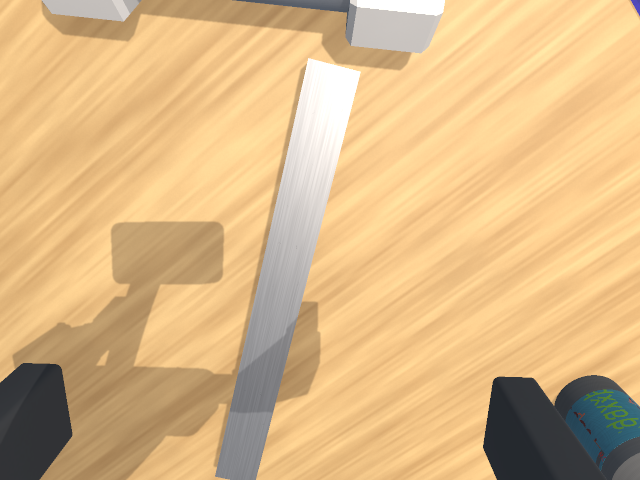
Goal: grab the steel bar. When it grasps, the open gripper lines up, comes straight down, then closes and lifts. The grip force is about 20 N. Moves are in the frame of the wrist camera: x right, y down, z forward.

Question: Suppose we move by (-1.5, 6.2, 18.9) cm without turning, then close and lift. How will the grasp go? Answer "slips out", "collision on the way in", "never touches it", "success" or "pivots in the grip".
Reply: pivots in the grip

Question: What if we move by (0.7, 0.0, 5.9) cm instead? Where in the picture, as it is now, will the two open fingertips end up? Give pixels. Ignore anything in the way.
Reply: (177, 343) and (446, 351)

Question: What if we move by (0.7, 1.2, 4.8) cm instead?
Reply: (168, 386) and (456, 394)

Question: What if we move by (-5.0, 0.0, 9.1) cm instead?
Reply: (65, 326) and (288, 332)
